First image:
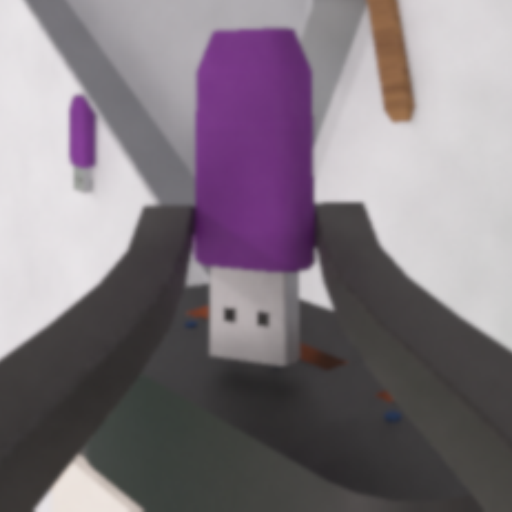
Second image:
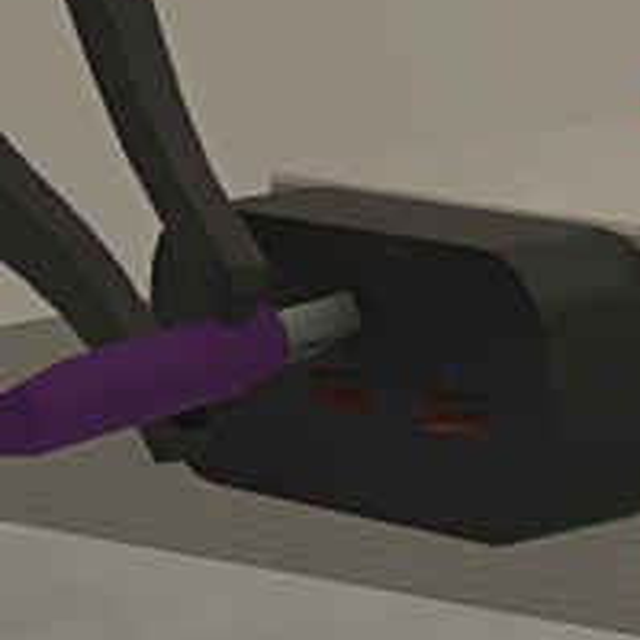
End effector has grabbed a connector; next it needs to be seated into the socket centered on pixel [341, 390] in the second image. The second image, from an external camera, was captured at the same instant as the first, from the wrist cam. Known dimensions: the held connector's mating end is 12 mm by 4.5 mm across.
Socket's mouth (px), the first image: x=307, y=355
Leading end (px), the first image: x=254, y=358
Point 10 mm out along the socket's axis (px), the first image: x=303, y=281
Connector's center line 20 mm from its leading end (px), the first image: x=253, y=204
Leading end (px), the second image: x=331, y=323
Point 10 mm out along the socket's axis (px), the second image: x=269, y=404
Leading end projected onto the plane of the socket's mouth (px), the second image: x=343, y=321
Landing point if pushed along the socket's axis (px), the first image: x=254, y=370

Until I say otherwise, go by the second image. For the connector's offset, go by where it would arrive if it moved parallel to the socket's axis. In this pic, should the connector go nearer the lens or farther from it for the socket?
Farther

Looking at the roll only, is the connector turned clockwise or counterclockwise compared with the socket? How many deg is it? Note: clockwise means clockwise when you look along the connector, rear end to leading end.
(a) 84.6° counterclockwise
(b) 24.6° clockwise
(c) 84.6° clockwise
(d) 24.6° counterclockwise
d

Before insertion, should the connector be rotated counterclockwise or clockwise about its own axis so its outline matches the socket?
Clockwise

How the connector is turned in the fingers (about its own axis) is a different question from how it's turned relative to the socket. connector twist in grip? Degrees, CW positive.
+29.0°

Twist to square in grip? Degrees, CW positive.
-29.0°

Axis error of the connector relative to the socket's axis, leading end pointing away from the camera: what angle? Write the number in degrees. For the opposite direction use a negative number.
1.4

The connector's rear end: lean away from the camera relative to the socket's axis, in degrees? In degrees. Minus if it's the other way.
-1.4

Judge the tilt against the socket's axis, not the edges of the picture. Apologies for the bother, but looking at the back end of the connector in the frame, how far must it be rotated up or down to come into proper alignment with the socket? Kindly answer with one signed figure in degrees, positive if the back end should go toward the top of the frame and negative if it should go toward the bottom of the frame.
+5.5°

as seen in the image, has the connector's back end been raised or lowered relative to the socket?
it's been lowered.

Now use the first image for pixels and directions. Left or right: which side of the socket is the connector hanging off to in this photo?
left
